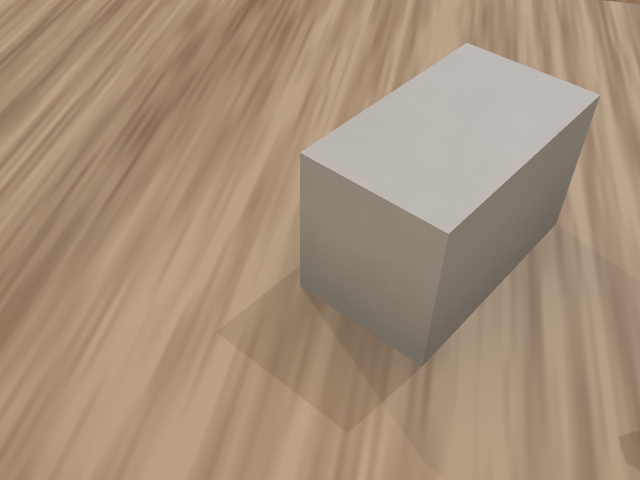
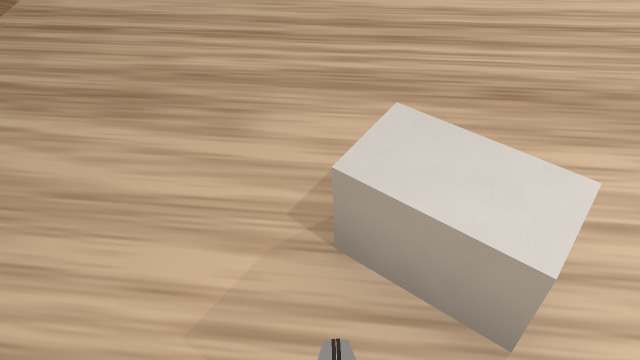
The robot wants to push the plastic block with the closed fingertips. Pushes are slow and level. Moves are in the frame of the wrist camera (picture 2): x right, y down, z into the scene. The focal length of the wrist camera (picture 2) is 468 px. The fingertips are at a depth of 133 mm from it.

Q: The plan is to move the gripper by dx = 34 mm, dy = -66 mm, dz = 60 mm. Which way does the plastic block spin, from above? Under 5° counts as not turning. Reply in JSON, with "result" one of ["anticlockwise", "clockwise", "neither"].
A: {"result": "clockwise"}

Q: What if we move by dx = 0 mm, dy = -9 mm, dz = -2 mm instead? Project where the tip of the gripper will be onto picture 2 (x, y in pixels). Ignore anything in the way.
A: (336, 319)

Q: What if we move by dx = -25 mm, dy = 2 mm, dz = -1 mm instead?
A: (248, 354)

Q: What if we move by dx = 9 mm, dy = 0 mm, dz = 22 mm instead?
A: (360, 323)
